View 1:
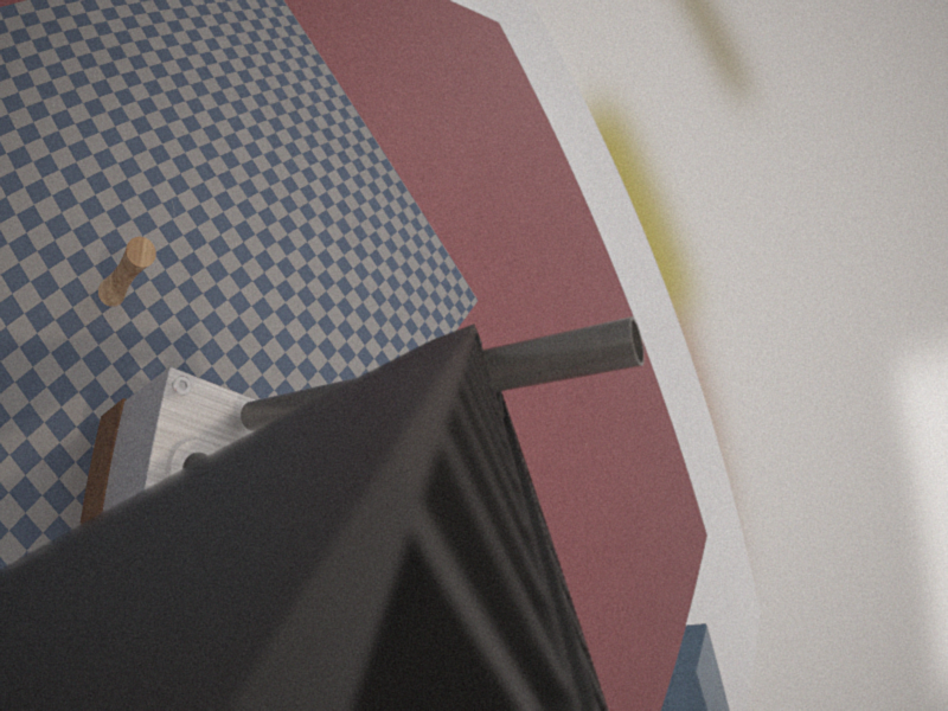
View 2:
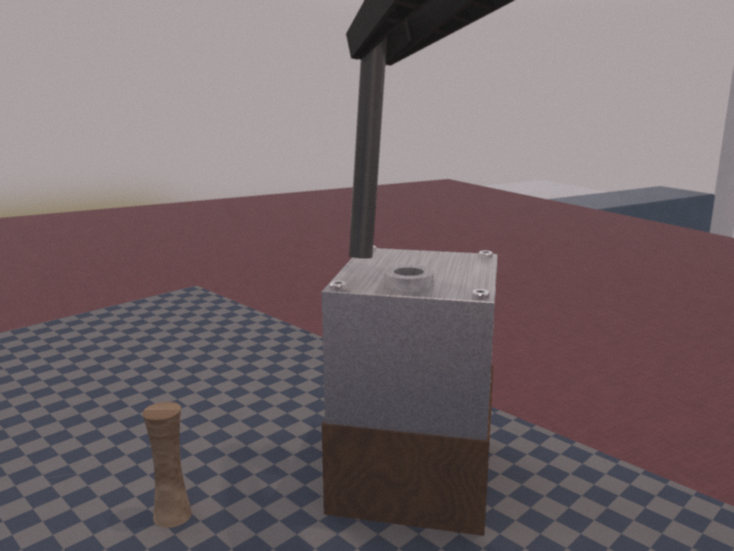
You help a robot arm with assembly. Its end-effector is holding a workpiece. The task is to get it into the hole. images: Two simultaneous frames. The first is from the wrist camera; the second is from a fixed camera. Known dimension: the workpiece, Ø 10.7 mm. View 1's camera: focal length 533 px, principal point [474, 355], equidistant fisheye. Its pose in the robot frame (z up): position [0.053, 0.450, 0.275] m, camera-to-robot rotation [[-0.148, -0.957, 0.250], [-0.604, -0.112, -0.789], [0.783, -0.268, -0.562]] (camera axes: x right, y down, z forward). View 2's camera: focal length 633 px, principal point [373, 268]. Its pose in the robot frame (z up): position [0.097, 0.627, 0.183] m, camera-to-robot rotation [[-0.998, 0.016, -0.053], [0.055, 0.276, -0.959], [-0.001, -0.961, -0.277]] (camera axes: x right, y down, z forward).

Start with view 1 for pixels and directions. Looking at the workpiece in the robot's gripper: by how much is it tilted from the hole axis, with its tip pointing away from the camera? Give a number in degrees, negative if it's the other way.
-4
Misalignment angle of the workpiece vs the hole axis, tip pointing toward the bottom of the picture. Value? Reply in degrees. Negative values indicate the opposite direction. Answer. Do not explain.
-6
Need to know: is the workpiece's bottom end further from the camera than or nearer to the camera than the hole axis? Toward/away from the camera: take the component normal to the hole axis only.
further
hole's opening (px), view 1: [199, 471]
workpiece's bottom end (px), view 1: [252, 416]
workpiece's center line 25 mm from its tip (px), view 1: [297, 408]
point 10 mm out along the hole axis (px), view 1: [212, 468]
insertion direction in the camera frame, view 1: [-0.78, 0.27, 0.56]
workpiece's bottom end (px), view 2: [360, 256]
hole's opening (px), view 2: [408, 271]
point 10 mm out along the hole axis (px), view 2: [409, 247]
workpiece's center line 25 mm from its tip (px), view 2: [364, 200]
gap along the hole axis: 0.8 mm
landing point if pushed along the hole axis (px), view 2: [360, 258]
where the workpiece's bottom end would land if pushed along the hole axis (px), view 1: [251, 416]
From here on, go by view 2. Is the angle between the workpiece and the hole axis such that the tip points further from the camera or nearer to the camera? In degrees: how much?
6° nearer
